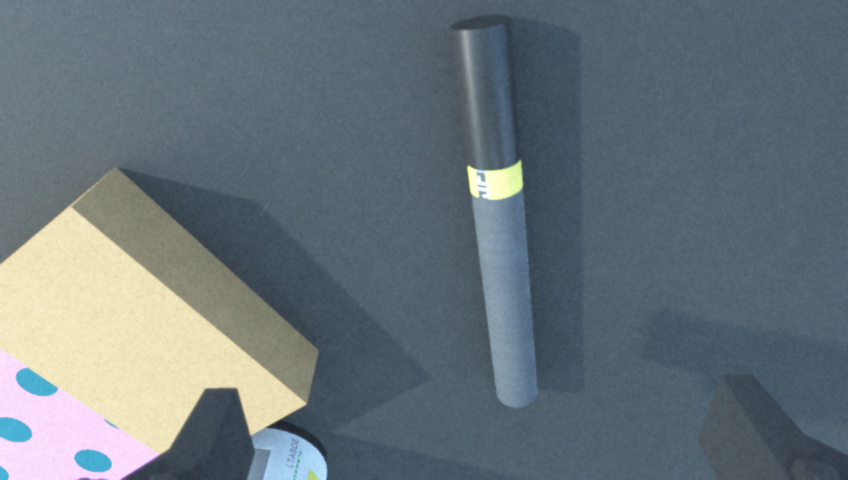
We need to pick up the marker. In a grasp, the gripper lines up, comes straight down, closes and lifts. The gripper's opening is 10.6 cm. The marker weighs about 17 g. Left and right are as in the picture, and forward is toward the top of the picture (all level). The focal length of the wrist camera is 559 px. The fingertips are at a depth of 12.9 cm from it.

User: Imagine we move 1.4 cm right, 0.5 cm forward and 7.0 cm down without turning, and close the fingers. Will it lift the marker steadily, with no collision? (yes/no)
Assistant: yes
